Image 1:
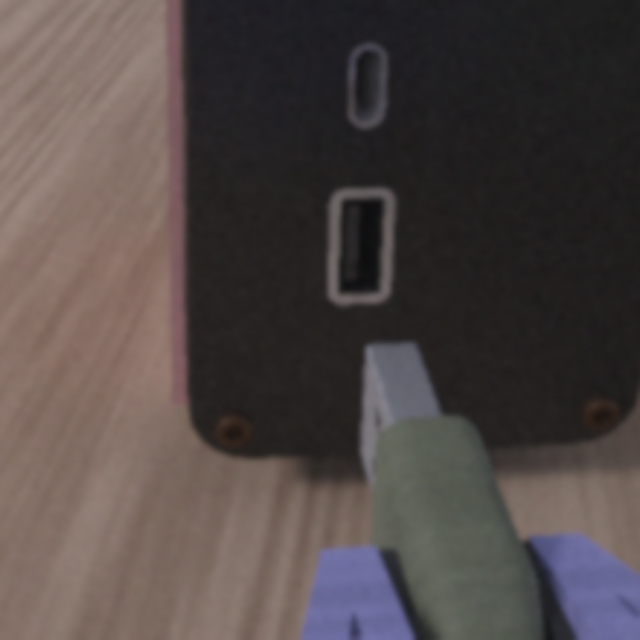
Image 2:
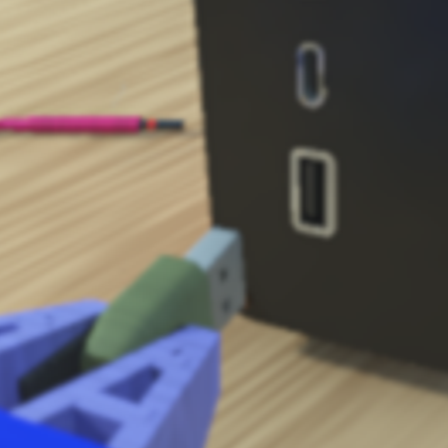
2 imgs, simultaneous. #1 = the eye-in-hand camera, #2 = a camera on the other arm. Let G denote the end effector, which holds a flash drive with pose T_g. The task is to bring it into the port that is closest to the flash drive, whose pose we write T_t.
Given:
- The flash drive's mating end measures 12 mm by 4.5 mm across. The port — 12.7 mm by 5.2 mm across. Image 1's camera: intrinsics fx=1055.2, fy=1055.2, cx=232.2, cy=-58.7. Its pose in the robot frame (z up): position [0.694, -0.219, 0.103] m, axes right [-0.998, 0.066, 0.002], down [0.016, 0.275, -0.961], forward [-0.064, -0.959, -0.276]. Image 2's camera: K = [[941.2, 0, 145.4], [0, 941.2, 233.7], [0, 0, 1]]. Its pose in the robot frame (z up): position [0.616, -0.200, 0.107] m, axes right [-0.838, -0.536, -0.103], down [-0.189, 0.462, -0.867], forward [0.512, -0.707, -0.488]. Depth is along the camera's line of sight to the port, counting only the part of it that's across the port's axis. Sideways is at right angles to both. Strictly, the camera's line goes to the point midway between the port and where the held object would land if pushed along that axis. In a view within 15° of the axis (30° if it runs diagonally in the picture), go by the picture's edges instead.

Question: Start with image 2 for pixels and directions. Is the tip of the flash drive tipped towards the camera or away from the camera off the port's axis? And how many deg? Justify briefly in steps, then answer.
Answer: Tip at (229, 265)
10 mm back along its center line: (195, 303)
If it were straight, that would be at (194, 301)
The difference has a component of 0.7 px away from the camera
At about 5.16 px/mm, that's 0.7 / 5.16 = 0.1 mm
Its tail end leans asin(0.1 / 10) = 1° that way, so its tip points towards the camera
Answer: 1° towards
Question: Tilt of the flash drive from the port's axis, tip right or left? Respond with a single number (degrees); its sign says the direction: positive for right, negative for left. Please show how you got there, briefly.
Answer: Tip at (229, 265)
10 mm back along its center line: (195, 303)
If it were straight, that would be at (194, 301)
The difference has a component of 2.2 px right
At about 7.41 px/mm, that's 2.2 / 7.41 = 0.3 mm
Its tail end leans asin(0.3 / 10) = 2° that way, so its tip points left
Answer: -2
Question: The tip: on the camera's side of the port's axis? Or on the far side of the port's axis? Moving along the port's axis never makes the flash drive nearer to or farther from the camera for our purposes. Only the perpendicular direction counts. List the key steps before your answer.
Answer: Image 2: tip at (229, 265), port at (312, 192)
Image 1: tip at (387, 397), port at (360, 246)
Let g be the gap along the axis, d the offset away from image 2's camera, and s the offset to the right in image 2
s ≈ -1.5 mm
In image 2 it looks 15.6 mm out along the axis: 0.59 g + 0.81 d + 0.01 s = 15.6
In image 1 it looks -2.0 mm across the axis (right is positive): -0.84 d + 0.55 s = -2.0
Solving: g = 24.5 mm, d = 1.4 mm
Answer: far side
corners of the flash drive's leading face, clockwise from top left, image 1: (366, 343), (415, 341), (408, 448), (360, 451)
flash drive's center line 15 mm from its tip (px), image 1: (429, 534)
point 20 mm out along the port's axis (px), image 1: (399, 362)
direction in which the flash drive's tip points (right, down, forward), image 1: [-0.08, -0.30, 0.95]
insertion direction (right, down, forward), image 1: [-0.07, -0.28, 0.96]
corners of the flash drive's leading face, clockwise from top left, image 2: (211, 227), (240, 232), (246, 303), (218, 296)
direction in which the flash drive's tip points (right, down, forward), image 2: [0.52, -0.49, 0.70]
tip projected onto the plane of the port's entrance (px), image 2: (301, 191)
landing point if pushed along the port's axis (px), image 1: (343, 249)
